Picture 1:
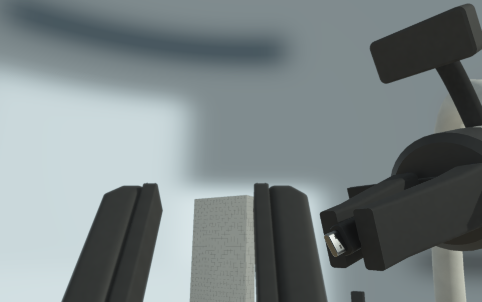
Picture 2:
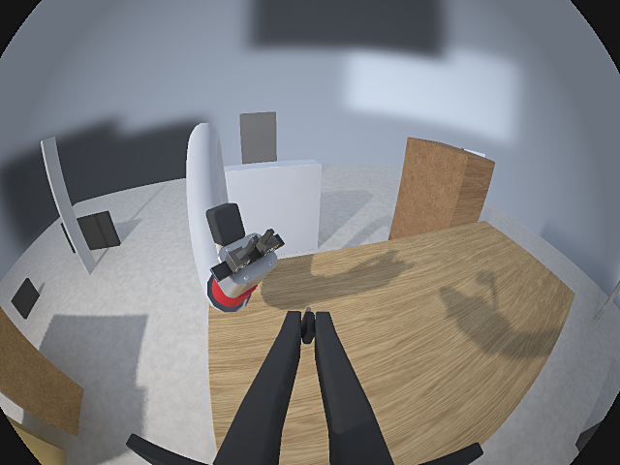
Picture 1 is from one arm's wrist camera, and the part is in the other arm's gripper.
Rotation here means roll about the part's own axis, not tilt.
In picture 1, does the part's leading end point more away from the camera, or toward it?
toward

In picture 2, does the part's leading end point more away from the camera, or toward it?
away

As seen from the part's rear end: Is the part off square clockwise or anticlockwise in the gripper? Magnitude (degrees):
clockwise, 19 degrees
